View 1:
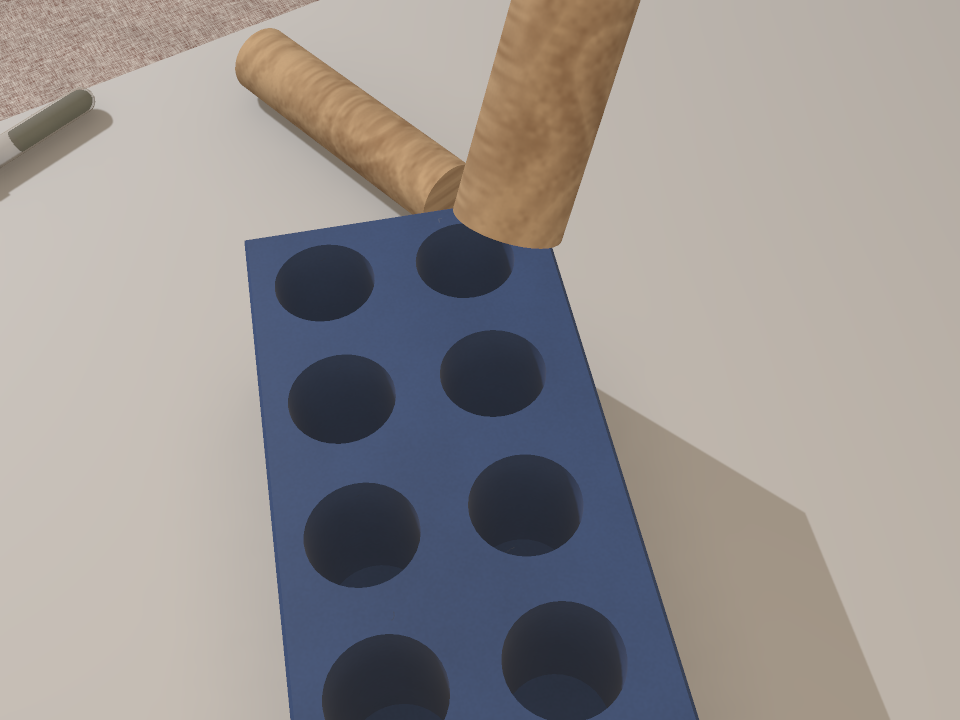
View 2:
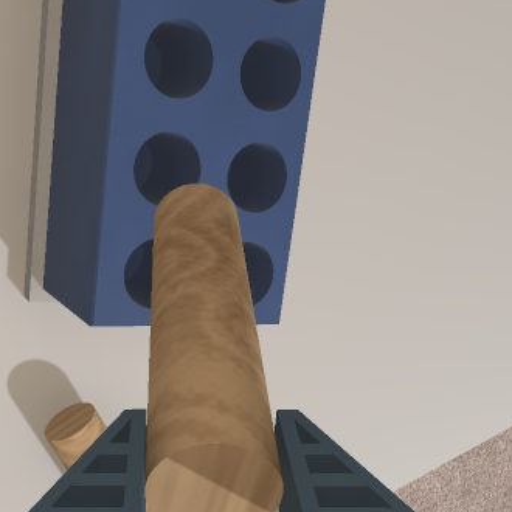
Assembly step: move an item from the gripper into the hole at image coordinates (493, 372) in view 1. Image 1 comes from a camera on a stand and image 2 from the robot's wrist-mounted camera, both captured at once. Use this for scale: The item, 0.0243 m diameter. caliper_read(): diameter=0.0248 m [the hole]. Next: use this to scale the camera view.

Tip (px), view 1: (507, 223)
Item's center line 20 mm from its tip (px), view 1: (534, 135)
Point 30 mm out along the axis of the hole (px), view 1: (491, 289)
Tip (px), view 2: (195, 221)
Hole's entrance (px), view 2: (167, 169)
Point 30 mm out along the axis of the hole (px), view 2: (210, 177)
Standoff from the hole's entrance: 35 mm
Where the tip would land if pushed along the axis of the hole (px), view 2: (147, 207)
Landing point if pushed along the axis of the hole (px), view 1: (507, 325)
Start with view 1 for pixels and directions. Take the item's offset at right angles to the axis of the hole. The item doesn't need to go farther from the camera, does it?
No, it doesn't.
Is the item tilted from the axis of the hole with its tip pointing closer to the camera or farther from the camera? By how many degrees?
27° closer
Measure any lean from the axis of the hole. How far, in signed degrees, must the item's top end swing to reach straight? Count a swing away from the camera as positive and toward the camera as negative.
-27°
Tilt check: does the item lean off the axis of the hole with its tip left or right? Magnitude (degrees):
16° left
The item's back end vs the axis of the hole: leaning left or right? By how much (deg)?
16° right
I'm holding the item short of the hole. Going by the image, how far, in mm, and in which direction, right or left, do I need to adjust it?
3 mm, left
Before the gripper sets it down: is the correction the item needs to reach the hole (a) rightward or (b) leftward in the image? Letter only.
b
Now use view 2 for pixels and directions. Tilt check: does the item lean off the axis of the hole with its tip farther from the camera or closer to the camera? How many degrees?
20° farther
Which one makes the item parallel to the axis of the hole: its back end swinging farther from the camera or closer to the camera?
Farther
